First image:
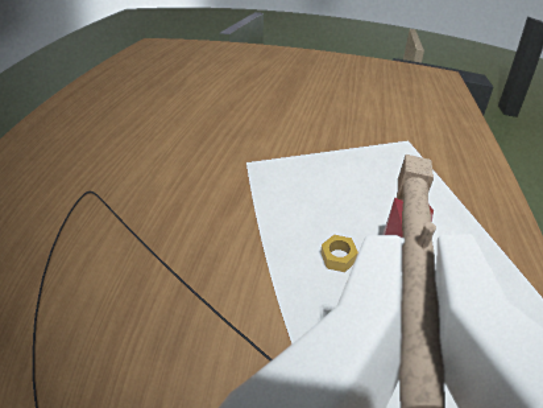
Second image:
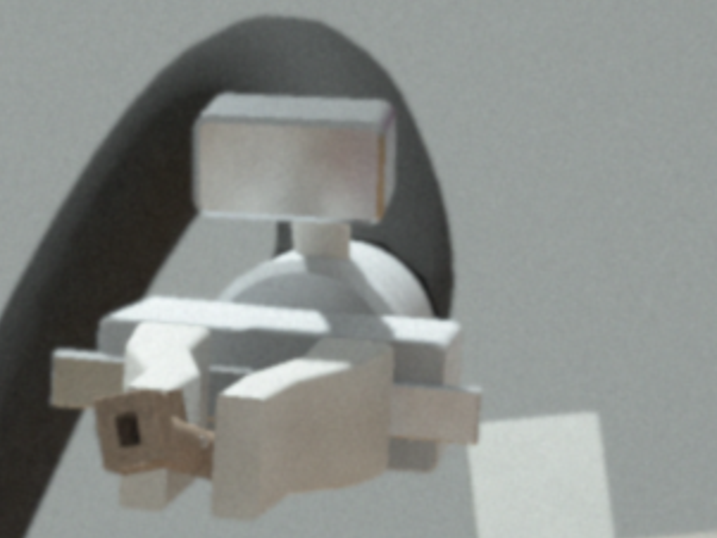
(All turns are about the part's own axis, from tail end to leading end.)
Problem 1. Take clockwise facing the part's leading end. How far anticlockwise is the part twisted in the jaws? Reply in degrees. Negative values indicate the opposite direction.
+16
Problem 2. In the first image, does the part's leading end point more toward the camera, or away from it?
Away
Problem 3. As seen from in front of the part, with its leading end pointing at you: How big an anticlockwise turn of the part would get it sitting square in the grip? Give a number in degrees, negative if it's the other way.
-16
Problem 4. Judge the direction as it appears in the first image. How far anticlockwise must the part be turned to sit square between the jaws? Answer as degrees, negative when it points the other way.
+16
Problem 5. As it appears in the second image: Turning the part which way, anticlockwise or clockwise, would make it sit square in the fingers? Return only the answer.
Clockwise
